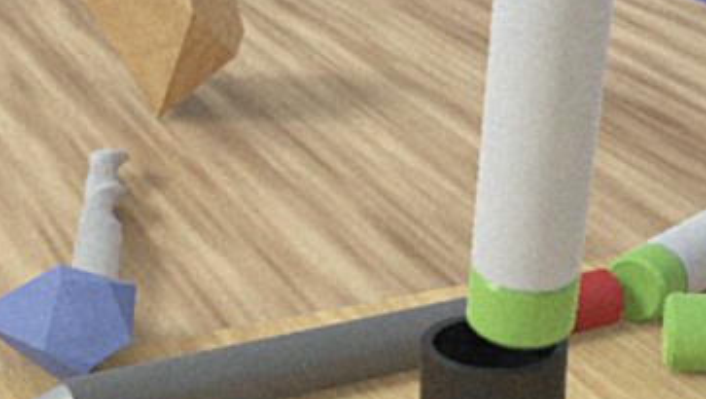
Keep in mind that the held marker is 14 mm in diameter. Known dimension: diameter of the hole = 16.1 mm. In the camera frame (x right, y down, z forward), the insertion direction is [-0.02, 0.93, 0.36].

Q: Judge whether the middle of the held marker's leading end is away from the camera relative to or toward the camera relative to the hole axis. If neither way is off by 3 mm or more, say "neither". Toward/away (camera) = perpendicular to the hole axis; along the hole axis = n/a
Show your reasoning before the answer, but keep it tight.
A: Bottom at [520, 323], hole at [494, 342]
Gap along the axis ≈ 2.5 mm
Pushed straight in, it lands at [519, 340]
Its miss has a component of 2.5 px away from the camera
Scale that way ≈ 3.2 px/mm
Offset = 2.5 / 3.2 = 0.8 mm
Final answer: neither

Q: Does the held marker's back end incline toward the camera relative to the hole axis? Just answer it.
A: yes
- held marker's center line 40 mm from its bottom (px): [549, 39]
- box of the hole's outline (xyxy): [432, 317, 556, 369]
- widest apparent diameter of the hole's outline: 124 px
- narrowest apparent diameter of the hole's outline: 52 px
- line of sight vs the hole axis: 66 degrees
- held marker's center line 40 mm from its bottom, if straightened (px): [530, 20]
